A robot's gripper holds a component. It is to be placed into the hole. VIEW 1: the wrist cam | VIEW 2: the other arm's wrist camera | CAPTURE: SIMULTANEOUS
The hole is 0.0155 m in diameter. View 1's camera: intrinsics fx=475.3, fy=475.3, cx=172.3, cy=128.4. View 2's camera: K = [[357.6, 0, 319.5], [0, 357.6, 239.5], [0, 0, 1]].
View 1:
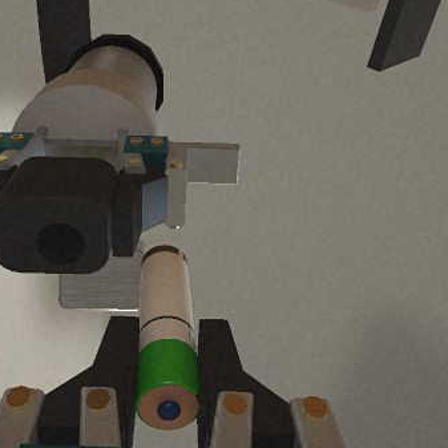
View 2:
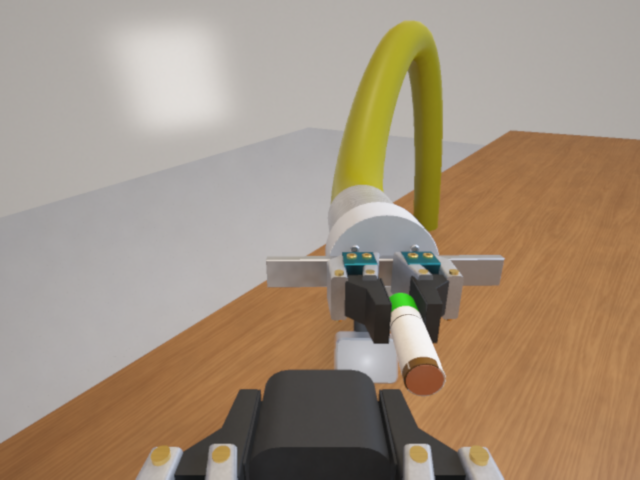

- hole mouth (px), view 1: [60, 244]
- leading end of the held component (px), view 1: [164, 263]
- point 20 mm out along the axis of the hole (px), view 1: [44, 287]
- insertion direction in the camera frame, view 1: [0.00, -0.36, 0.93]
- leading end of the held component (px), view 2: [424, 380]
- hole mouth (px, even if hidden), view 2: [329, 396]
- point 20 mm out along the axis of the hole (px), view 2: [328, 358]
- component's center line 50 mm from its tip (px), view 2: [399, 306]
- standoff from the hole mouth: 2.3 mm
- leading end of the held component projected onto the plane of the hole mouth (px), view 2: [426, 385]
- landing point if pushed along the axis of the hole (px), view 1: [164, 259]
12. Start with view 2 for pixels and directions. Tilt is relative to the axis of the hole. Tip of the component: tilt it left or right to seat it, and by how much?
Right by 2.0°
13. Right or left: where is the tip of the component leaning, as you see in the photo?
left
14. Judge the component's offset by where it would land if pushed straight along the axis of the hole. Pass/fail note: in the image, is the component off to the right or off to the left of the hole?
Off to the right
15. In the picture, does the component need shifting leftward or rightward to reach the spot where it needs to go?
It needs shifting leftward.
